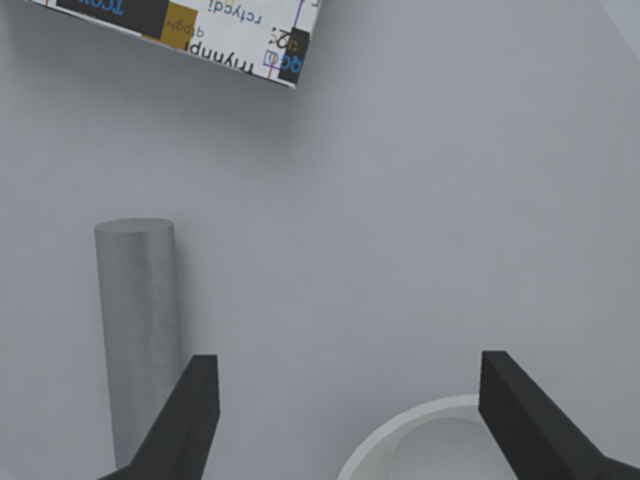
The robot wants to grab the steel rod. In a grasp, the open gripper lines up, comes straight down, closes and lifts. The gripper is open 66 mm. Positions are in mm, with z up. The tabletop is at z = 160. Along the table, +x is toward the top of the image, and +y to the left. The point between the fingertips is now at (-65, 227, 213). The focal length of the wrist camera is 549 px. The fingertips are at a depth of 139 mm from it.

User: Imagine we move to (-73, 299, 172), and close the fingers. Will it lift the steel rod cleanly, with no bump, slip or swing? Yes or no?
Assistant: Yes

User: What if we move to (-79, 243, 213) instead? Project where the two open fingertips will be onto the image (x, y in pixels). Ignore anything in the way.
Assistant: (158, 434) and (415, 430)
